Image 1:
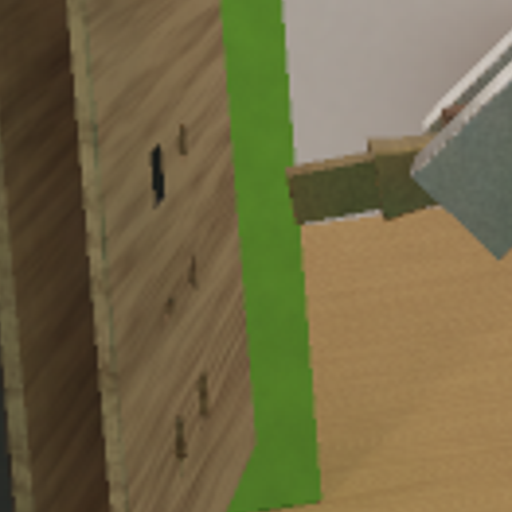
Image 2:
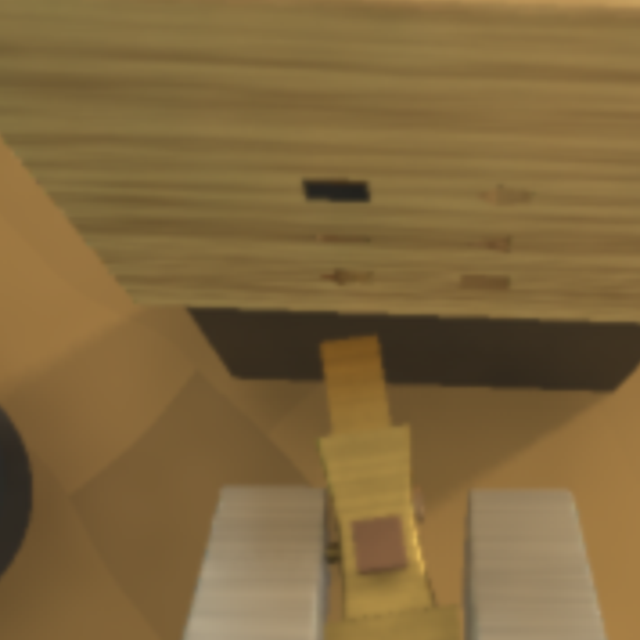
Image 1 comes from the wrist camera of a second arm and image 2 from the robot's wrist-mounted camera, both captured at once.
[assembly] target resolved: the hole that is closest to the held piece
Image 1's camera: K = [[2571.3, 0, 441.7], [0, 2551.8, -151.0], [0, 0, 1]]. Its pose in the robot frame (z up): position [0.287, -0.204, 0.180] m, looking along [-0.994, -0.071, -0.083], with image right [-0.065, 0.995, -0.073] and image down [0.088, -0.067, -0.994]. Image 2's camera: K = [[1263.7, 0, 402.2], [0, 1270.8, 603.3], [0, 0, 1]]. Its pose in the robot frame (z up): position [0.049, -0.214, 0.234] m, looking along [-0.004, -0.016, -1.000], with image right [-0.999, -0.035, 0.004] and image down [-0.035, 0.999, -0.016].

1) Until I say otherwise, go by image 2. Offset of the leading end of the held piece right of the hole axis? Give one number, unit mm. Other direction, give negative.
1.5

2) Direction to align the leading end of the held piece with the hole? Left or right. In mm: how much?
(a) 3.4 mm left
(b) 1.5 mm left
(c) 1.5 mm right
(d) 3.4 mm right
b

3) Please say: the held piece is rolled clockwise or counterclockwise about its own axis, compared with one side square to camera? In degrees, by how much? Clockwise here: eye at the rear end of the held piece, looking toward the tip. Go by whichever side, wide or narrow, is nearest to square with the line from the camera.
Hard to tell from this view: probably between 6° clockwise and 25° counterclockwise. A closer look or another angle would help.

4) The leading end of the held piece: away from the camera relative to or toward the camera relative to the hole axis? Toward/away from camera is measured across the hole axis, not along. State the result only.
Away

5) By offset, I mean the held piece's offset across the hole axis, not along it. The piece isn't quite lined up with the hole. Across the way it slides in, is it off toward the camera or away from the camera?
away

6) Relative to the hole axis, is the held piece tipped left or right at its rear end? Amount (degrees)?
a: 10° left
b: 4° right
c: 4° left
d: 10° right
d

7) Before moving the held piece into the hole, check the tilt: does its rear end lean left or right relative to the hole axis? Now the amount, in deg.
Right, 10°

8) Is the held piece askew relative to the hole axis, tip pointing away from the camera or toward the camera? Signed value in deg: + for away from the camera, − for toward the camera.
6

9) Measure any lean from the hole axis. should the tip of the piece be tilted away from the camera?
no
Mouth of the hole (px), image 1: x=157, y=175
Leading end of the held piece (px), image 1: x=290, y=196
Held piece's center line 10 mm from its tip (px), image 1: x=396, y=176
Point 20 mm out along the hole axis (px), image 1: x=372, y=162
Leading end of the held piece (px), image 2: x=349, y=347
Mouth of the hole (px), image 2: x=336, y=190
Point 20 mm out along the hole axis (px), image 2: x=327, y=438
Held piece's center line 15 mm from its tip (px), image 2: x=375, y=524
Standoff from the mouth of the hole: 12.0 mm
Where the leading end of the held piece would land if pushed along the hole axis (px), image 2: x=354, y=203
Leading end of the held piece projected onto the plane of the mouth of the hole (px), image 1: x=163, y=203

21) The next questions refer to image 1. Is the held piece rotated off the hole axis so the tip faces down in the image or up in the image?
Down
